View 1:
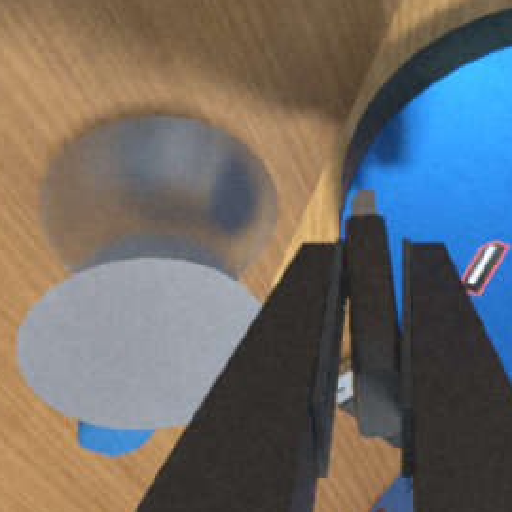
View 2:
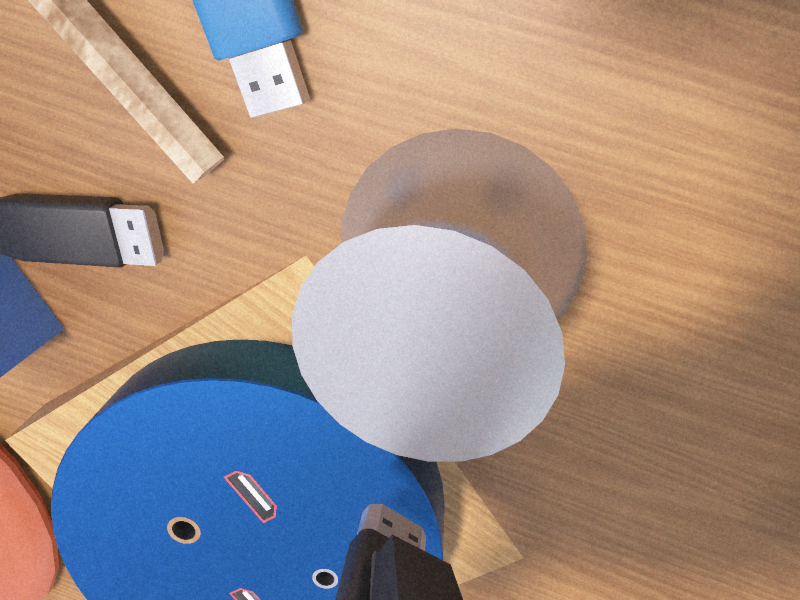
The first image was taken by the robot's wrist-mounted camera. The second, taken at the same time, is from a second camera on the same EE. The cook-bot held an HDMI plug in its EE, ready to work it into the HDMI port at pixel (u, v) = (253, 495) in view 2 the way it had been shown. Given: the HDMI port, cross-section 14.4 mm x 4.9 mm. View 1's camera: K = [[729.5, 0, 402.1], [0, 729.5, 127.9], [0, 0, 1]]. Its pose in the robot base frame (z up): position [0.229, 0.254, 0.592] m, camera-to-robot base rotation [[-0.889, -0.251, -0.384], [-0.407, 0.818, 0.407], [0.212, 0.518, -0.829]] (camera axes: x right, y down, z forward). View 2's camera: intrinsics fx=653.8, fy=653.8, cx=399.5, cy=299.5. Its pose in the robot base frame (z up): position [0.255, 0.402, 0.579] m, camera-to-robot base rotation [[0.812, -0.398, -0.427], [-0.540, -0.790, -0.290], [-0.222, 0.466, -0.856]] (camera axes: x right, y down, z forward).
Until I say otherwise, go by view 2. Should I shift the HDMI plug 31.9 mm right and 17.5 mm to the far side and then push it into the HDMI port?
Not yet. That move goes the wrong way. Swing the HDMI plug's tail end 2° right and 2° to the near side, pivoting on its tip. Turn it 24° clockwise, as seen from its tail end. Shift the HDMI plug 31.9 mm left and 17.5 mm to the far side. Then guide it straight in.
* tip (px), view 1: (362, 219)
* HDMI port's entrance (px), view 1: (482, 267)
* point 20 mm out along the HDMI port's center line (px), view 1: (497, 330)
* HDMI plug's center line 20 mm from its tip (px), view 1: (369, 291)
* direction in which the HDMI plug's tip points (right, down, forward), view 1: [-0.10, -0.49, 0.87]
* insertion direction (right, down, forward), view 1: [-0.06, -0.47, 0.88]
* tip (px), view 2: (397, 521)
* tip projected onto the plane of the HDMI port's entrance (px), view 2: (402, 473)
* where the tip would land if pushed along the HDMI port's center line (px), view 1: (362, 176)
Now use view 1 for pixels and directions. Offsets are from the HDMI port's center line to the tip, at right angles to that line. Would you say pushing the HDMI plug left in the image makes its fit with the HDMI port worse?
Yes
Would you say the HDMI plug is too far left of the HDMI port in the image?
Yes
